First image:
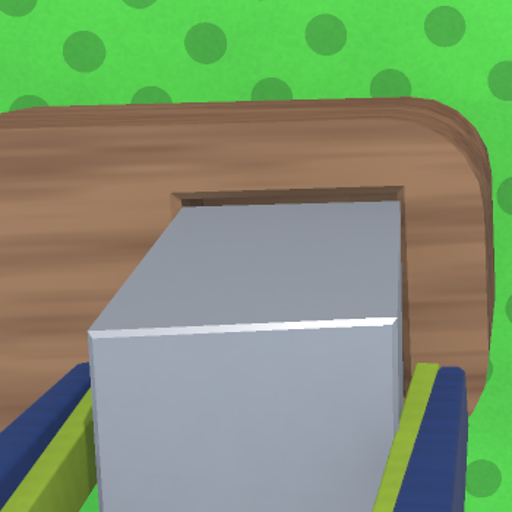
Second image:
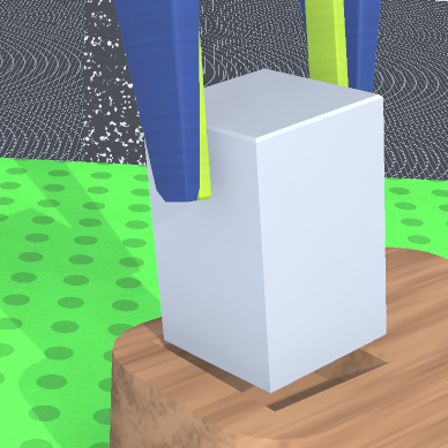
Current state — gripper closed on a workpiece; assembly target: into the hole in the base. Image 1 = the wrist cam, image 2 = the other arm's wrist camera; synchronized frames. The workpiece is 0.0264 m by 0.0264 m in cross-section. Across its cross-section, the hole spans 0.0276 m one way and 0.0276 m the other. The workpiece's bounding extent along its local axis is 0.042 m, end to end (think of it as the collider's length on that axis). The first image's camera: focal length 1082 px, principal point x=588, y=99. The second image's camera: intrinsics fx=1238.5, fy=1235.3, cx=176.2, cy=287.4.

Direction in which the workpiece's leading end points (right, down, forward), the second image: [0.08, 0.90, 0.43]

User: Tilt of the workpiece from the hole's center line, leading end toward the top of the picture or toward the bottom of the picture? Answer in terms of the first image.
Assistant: Up
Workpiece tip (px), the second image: x=274, y=339
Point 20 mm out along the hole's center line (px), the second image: x=284, y=241
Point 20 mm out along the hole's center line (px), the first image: x=254, y=352
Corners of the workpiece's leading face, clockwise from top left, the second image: x=168, y=342, x=276, y=293, x=381, y=336, x=270, y=393

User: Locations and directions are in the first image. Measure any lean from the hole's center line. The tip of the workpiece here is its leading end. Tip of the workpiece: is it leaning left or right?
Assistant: Left.
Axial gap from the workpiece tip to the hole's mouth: 0.0024 m
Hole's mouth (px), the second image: x=275, y=349
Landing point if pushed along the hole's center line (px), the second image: x=273, y=352
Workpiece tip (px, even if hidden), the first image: x=296, y=303
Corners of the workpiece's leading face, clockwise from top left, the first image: x=188, y=209, x=396, y=203, x=399, y=391, x=197, y=402
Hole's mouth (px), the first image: x=293, y=302
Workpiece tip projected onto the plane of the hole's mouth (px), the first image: x=300, y=297

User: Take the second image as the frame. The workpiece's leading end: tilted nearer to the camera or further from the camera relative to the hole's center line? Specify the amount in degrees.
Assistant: Further, 1°

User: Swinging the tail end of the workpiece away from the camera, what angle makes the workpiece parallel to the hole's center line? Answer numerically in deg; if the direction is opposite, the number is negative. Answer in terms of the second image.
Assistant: +1
